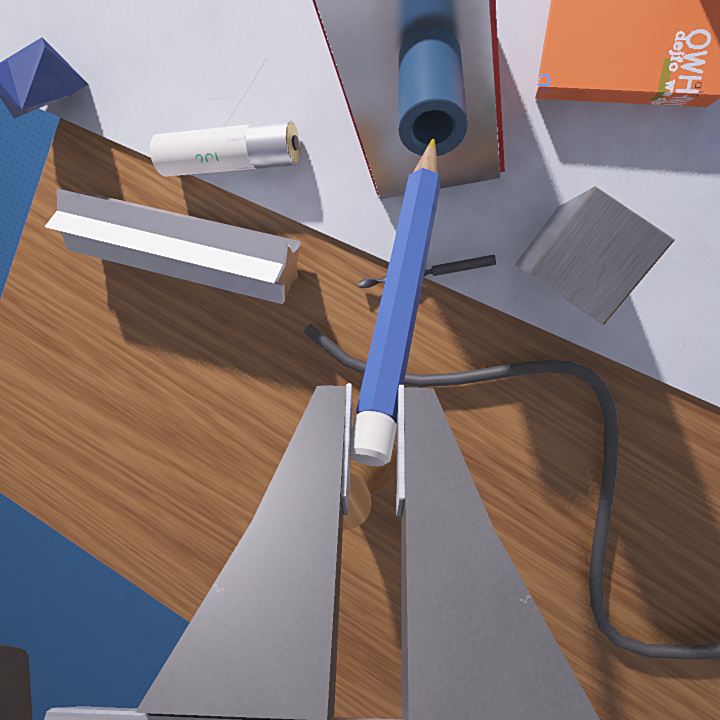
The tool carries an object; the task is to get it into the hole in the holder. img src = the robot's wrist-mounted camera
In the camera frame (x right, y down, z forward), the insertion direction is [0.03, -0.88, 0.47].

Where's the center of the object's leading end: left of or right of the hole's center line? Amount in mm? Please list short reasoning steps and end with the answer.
Leading end at (433, 140), hole at (433, 130)
Gap along the axis ≈ 9.1 mm
Pushed straight in, it lands at (432, 119)
Its miss has a component of 0.3 px left
Scale that way ≈ 3.42 px/mm
Offset = 0.3 / 3.42 = 0.1 mm
So: 0.1 mm left

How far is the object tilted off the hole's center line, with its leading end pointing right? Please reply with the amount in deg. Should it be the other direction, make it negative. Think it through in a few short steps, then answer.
Leading end at (433, 140)
50 mm back along its center line: (404, 282)
If it were straight, that would be at (440, 282)
The difference has a component of 36.0 px left
At about 4.14 px/mm, that's 36.0 / 4.14 = 8.7 mm
Its back end leans asin(8.7 / 50) = 10° that way, so its leading end points right
So: 10

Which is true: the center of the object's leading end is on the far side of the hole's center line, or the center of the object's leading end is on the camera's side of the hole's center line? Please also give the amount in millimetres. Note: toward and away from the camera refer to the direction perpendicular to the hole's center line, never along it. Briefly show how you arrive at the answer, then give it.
Leading end at (433, 140), hole at (433, 130)
Gap along the axis ≈ 9.1 mm
Pushed straight in, it lands at (432, 119)
Its miss has a component of 10.9 px towards the camera
Scale that way ≈ 2.88 px/mm
Offset = 10.9 / 2.88 = 3.8 mm
So: 3.8 mm to the camera's side

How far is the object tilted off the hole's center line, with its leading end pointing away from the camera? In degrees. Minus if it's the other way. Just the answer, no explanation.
0

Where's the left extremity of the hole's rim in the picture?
(412, 132)

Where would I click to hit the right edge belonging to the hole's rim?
(453, 127)

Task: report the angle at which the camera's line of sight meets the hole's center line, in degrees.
39

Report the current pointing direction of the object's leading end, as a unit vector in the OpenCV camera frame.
[0.20, -0.87, 0.44]
